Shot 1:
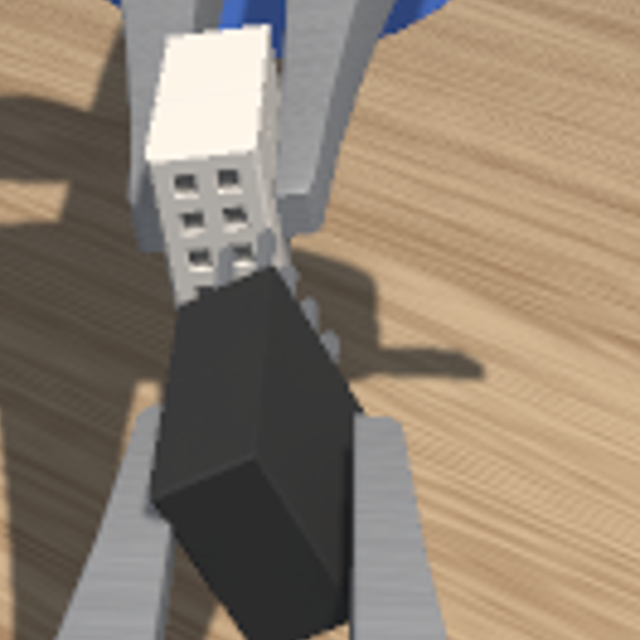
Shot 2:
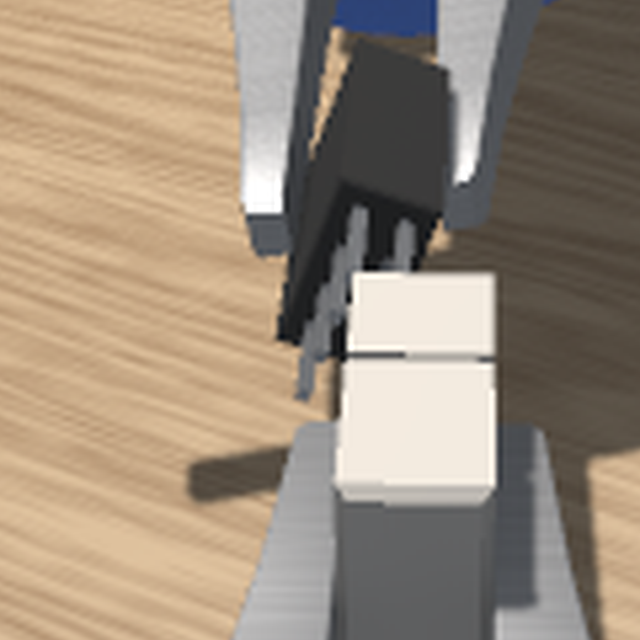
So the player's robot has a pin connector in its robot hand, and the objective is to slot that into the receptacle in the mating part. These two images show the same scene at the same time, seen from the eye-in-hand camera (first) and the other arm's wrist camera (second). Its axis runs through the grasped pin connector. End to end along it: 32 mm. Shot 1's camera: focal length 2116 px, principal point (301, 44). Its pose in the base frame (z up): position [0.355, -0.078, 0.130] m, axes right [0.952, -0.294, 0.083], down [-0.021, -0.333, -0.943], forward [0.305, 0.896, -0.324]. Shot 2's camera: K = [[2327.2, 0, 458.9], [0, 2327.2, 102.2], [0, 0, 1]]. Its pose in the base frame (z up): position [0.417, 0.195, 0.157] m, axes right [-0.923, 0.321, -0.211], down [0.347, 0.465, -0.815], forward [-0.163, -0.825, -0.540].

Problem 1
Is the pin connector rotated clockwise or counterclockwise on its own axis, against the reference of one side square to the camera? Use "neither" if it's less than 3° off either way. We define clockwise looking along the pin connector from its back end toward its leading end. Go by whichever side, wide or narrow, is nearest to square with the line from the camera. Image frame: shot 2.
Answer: counterclockwise
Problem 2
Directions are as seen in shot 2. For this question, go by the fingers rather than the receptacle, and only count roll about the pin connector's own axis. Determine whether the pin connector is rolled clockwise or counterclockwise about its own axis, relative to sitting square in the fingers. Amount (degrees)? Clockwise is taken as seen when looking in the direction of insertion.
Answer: 30.2° counterclockwise
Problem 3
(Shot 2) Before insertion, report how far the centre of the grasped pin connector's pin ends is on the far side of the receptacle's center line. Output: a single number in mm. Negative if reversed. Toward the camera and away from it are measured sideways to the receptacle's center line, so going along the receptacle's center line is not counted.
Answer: 2
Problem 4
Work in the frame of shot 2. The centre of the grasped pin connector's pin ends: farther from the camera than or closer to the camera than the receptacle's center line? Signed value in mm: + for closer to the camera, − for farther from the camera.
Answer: -2
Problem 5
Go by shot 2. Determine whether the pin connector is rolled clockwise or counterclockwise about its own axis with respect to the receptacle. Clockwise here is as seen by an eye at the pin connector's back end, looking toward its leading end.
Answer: counterclockwise
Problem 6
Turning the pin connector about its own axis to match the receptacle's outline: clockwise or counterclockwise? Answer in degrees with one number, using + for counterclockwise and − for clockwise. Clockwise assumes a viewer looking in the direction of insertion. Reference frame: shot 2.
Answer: -19.4
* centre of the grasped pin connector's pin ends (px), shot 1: (279, 295)
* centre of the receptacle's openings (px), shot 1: (216, 239)
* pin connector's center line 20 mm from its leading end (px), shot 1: (266, 447)
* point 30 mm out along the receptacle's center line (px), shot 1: (188, 461)
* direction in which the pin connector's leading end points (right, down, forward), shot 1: [0.04, -0.42, 0.90]
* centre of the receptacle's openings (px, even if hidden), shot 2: (422, 373)
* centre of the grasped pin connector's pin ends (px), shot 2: (351, 344)
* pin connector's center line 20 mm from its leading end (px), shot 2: (366, 202)
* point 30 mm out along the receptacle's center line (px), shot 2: (430, 159)
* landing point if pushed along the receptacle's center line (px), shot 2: (346, 397)
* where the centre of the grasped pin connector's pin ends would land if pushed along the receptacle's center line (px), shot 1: (282, 253)
